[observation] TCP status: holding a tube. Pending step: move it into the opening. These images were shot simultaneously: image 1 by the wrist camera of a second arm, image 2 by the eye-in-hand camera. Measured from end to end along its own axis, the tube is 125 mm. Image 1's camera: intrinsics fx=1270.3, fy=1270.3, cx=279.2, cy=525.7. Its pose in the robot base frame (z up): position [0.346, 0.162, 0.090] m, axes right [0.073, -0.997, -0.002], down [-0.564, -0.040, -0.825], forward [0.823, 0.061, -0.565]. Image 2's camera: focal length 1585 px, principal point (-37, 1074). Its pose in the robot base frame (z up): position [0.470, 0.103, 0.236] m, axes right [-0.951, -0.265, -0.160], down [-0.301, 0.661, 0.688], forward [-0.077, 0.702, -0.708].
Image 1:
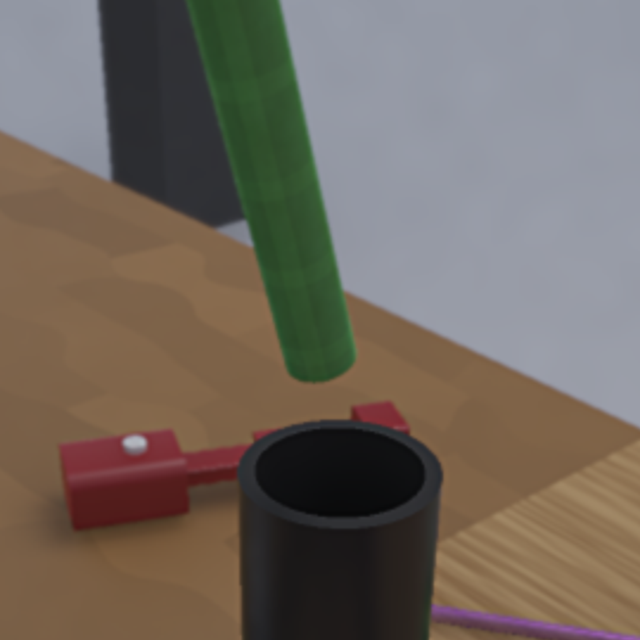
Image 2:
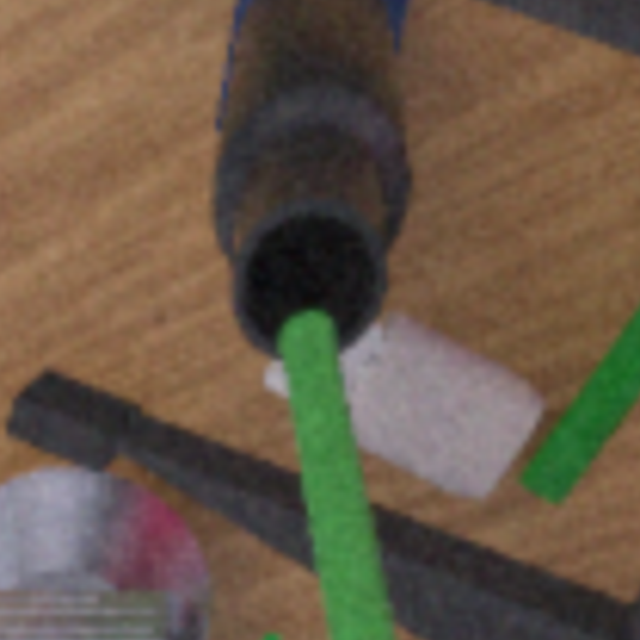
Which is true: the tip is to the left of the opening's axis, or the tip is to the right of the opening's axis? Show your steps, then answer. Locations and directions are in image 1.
Tip at (321, 359), opening at (339, 470)
Gap along the axis ≈ 11.6 mm
Pushed straight in, it lands at (318, 474)
Its miss has a component of 20.9 px left
Scale that way ≈ 10.99 px/mm
Offset = 20.9 / 10.99 = 1.9 mm
Final answer: Left
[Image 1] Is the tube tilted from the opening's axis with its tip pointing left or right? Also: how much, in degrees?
Right, 12°
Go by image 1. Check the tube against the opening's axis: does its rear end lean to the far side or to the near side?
Near side
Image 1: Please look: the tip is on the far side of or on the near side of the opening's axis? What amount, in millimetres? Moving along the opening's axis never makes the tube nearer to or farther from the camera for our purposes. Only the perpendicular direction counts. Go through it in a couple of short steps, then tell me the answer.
Image 1: tip at (321, 359), opening at (339, 470)
Image 2: tip at (307, 337), opening at (308, 284)
Let g be the gap along the axis, d the offset away from image 1's camera, and s the offset to the right in image 1
s ≈ -1.9 mm
In image 1 it looks 9.5 mm out along the axis: 0.85 g + 0.53 d + 0.01 s = 9.5
In image 2 it looks 0.0 mm across the axis (right is positive): -0.93 d + 0.37 s = 0.0
Solving: g = 11.7 mm, d = -0.8 mm
Final answer: Near side, 0.8 mm
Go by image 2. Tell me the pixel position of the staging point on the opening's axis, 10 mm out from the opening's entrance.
(307, 313)
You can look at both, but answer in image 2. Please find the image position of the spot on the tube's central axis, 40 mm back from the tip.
(351, 576)
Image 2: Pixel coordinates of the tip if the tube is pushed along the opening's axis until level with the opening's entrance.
(307, 302)
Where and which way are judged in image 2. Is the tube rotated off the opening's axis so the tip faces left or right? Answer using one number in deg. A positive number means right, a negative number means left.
-7
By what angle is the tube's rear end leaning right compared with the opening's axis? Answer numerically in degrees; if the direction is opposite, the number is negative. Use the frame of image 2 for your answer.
7
